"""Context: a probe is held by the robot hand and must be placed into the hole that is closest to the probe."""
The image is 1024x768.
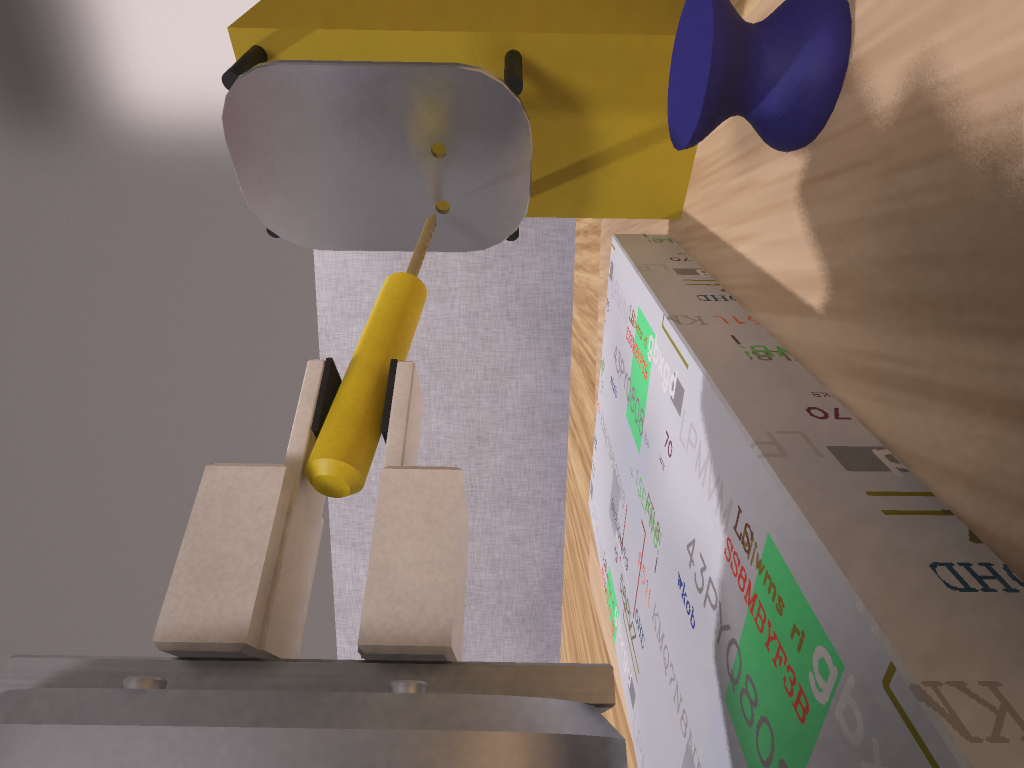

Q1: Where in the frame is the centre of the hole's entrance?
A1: [442, 207]
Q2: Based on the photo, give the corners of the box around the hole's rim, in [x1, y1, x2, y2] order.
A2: [435, 200, 450, 214]
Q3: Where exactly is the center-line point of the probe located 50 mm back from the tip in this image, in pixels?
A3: [393, 321]
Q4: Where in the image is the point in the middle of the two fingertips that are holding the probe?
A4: [369, 380]
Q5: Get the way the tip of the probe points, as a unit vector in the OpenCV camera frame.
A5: [0.10, -0.70, 0.71]
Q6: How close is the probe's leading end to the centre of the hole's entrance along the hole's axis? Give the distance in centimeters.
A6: 0.3 cm
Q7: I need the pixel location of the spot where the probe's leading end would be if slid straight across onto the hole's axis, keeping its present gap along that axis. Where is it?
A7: [442, 212]
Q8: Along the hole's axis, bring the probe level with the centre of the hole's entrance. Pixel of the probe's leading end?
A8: [435, 209]
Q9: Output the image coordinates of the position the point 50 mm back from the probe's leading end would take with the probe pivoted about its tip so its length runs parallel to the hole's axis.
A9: [414, 321]
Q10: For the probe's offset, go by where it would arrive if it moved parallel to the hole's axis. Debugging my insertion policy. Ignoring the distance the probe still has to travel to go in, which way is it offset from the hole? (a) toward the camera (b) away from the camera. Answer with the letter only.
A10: b
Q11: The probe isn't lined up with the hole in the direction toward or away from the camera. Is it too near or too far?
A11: Too far
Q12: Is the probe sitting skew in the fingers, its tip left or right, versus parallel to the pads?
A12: Right
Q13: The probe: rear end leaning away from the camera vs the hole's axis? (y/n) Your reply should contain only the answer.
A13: Yes
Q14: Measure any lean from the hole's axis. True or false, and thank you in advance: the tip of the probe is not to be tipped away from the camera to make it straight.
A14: False
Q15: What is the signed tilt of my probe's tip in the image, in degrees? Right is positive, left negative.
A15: 5°
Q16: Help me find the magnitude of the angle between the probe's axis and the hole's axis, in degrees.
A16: 6 degrees
